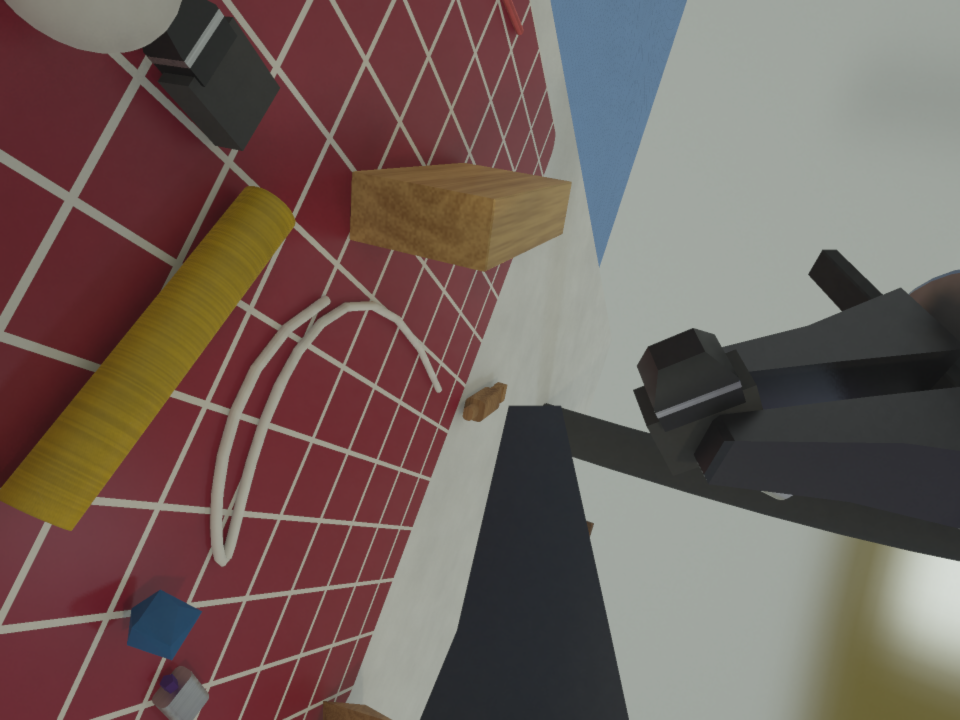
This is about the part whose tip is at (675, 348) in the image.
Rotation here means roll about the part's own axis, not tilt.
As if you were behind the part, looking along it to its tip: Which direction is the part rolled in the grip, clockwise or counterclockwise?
Counterclockwise

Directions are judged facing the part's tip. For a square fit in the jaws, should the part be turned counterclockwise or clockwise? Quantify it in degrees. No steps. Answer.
Counterclockwise, 3°

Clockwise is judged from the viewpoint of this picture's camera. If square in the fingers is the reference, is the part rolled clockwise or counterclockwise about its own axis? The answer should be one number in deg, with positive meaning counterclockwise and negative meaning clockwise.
-3

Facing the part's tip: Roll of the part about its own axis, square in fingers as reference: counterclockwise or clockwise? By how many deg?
Clockwise, 3°
